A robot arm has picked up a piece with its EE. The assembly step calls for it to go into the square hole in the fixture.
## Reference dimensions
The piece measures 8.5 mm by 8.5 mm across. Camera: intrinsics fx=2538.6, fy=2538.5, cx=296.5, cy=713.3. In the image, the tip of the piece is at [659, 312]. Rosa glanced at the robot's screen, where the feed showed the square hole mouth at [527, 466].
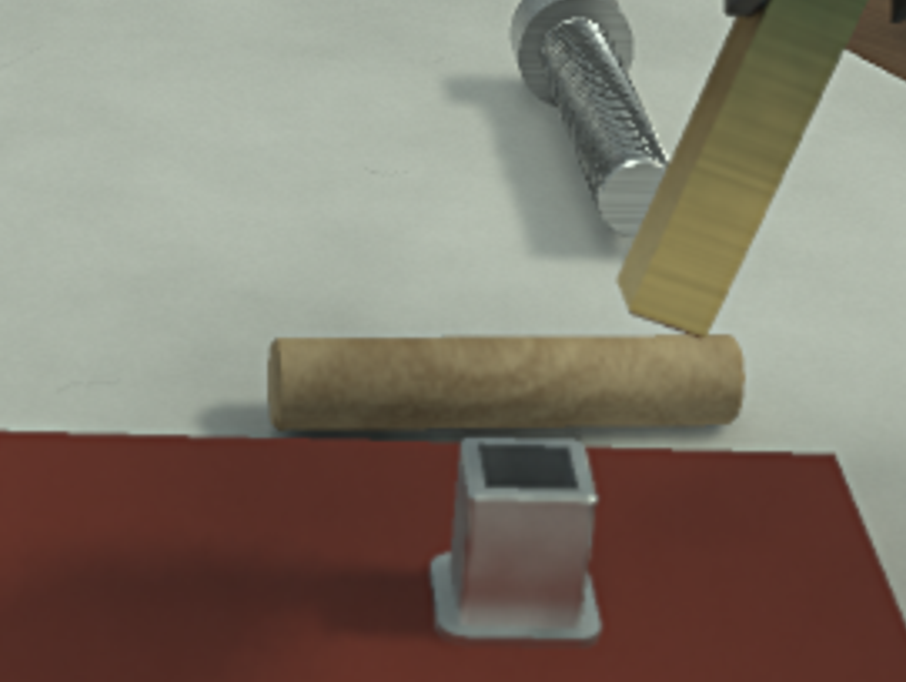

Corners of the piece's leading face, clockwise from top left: [618, 286], [687, 310], [700, 338], [629, 314]
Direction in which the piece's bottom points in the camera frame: [-0.35, 0.81, 0.46]
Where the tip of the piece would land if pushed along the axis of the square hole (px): [639, 457]
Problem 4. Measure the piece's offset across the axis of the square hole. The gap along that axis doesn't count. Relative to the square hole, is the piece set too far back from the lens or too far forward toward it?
Too far back from the lens, 5 mm.
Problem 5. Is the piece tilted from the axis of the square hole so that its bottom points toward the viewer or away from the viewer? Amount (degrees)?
Toward, 7°
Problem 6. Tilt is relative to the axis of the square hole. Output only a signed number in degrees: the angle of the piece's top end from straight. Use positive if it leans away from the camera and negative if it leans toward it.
7
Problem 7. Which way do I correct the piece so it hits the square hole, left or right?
left
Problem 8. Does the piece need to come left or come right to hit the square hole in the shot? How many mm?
Left, 11 mm
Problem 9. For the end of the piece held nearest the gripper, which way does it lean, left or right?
right
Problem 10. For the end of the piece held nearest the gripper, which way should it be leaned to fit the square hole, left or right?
left
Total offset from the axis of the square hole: 12 mm
